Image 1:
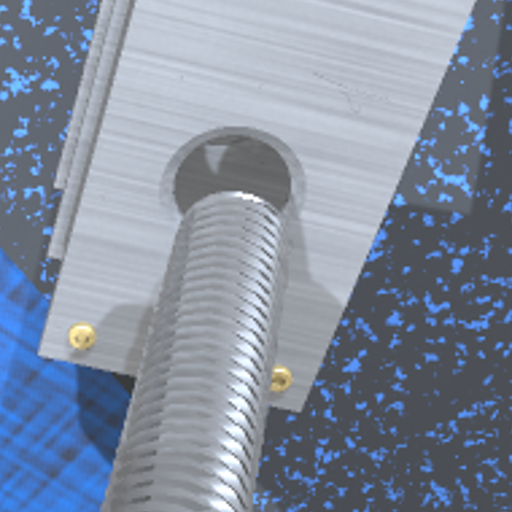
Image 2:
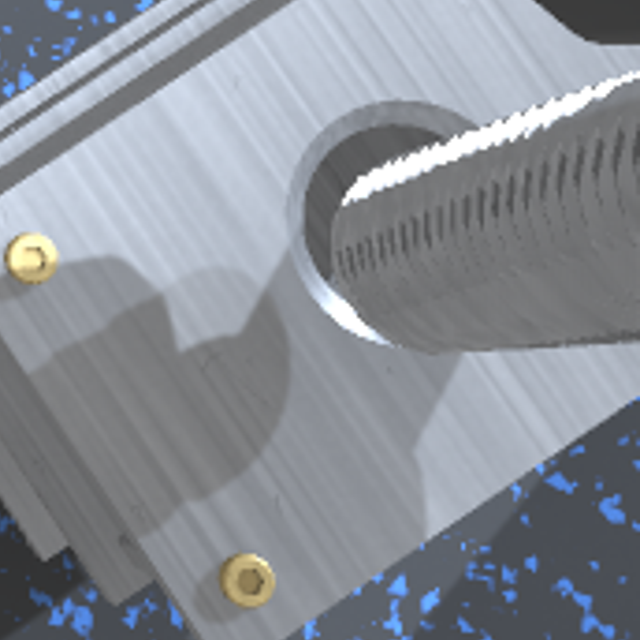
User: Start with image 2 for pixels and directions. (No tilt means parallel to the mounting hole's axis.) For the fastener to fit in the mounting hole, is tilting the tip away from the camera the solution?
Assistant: No
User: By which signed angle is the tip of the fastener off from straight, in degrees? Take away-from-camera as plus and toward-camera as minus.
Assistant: +7°
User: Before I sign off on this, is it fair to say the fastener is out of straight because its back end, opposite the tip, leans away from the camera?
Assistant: No
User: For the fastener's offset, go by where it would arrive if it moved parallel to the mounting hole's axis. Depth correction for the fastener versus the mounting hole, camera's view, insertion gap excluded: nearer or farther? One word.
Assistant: farther
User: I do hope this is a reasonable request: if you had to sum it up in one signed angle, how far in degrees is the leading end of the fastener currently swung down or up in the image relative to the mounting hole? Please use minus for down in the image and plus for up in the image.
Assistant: -5°
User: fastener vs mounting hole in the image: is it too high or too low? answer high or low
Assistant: low
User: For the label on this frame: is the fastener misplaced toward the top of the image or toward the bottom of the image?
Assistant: Bottom
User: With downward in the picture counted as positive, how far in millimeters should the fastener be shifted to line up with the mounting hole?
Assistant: -2.2 mm
